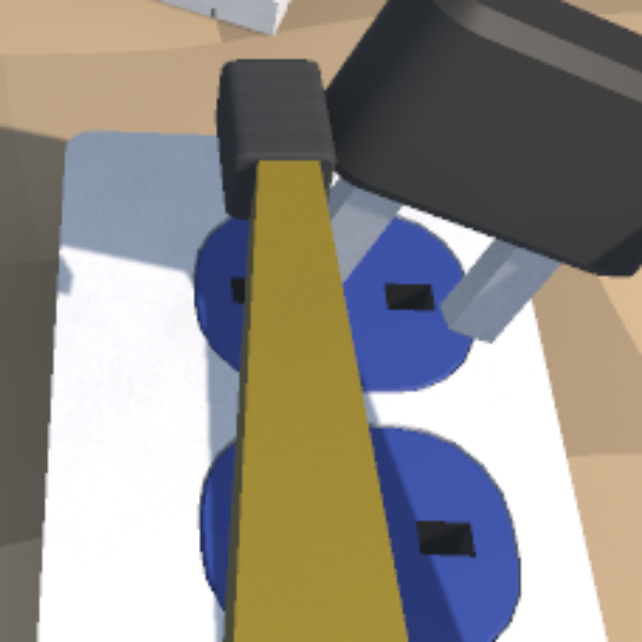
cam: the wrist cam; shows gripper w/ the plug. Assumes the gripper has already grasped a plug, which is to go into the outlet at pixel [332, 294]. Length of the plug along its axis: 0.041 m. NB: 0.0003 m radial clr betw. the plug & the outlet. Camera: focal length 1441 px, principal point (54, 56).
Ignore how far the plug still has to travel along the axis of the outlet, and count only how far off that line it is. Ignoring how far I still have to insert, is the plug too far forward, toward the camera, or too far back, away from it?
It's too far forward.
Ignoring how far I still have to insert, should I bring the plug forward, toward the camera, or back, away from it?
I should bring it back.
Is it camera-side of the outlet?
Yes.
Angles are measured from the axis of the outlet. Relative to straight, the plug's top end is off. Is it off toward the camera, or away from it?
away
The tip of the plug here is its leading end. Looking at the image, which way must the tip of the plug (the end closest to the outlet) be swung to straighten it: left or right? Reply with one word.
right
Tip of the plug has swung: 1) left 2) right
1
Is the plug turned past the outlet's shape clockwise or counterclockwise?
counterclockwise
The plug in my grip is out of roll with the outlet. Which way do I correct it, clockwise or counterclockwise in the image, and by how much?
Clockwise, by 3°.
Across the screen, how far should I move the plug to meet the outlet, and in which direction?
7.0 mm to the left
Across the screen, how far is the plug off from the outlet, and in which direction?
7.0 mm to the right
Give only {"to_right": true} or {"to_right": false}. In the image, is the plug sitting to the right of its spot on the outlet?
{"to_right": true}
